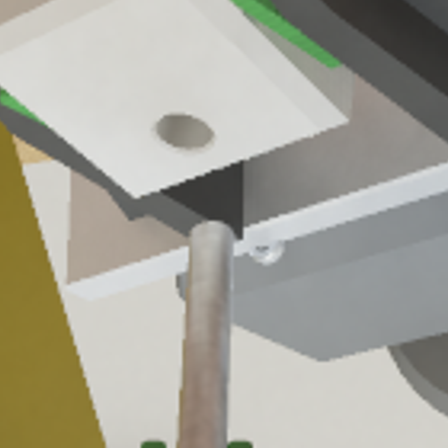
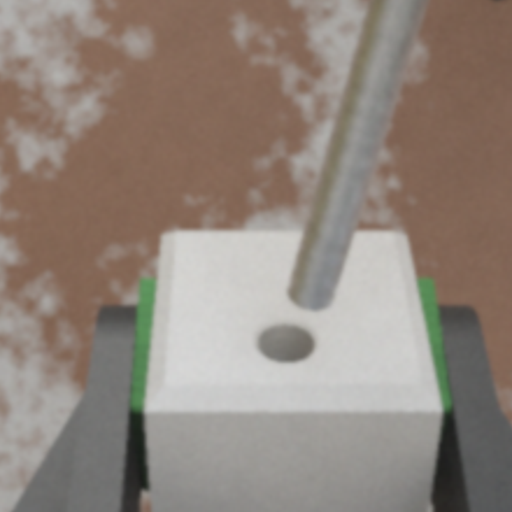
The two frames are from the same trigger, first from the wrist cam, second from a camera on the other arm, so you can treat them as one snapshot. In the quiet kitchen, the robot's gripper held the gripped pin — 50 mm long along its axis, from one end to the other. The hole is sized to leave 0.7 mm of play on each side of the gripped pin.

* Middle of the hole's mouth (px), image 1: [183, 134]
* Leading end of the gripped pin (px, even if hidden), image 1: [212, 234]
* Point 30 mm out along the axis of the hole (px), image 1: [131, 381]
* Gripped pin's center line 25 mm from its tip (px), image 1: [202, 424]
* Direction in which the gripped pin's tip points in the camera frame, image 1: [0.07, -0.74, 0.67]
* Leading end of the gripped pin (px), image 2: [308, 299]
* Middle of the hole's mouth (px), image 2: [286, 340]
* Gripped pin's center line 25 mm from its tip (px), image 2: [380, 61]
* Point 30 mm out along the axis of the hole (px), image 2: [293, 86]
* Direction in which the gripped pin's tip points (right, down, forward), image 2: [-0.21, 0.85, 0.48]
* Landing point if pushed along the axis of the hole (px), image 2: [305, 376]
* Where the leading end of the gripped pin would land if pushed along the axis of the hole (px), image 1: [226, 157]

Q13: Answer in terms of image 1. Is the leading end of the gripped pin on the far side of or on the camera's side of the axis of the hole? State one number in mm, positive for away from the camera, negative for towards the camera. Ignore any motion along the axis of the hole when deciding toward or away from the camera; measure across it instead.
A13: 2

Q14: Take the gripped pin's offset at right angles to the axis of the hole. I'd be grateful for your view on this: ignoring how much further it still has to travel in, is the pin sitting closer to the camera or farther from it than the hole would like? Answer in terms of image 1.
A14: farther

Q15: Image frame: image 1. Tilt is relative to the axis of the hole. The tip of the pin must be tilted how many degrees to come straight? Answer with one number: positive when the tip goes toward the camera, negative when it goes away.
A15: +11.9°

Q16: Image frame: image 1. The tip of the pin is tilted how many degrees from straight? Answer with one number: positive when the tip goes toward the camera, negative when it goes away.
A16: -11.9°

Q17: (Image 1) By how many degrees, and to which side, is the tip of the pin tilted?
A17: 5.4° to the left

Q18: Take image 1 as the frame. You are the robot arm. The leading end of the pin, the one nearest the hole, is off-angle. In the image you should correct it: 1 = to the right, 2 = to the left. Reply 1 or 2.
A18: 1

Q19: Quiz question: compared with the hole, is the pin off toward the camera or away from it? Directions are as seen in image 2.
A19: Toward it

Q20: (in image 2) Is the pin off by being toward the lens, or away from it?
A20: Toward the lens, 5 mm.

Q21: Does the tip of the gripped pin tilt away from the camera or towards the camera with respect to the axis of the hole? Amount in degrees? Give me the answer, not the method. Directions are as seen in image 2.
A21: Towards, 5.3°

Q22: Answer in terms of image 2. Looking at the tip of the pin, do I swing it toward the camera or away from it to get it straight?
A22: Away
